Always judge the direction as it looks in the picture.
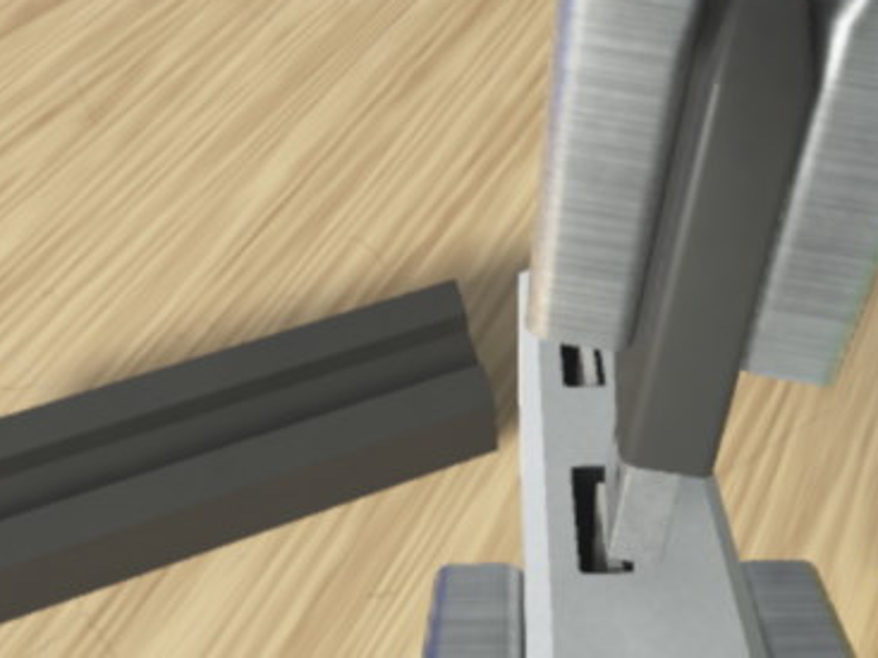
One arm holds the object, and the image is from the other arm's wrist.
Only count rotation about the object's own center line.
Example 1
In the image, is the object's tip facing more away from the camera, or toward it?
Away
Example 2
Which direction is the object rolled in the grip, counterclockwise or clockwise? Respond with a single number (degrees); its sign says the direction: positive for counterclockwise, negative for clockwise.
0
